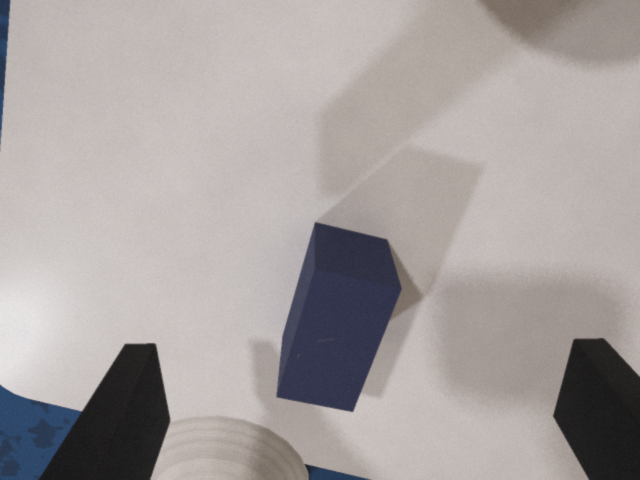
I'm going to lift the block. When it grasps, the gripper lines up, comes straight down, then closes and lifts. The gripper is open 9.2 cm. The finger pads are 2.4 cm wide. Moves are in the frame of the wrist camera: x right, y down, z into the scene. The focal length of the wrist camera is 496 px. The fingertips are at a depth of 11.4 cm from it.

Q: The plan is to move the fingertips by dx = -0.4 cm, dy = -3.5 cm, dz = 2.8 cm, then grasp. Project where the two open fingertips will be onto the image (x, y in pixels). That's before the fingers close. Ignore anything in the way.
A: (182, 232) and (502, 228)

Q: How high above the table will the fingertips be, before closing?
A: 0.8 cm

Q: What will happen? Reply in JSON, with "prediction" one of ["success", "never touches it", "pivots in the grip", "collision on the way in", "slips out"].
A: {"prediction": "success"}

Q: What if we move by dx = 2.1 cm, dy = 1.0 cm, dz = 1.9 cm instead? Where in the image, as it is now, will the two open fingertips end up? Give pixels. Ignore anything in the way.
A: (265, 398) and (606, 394)
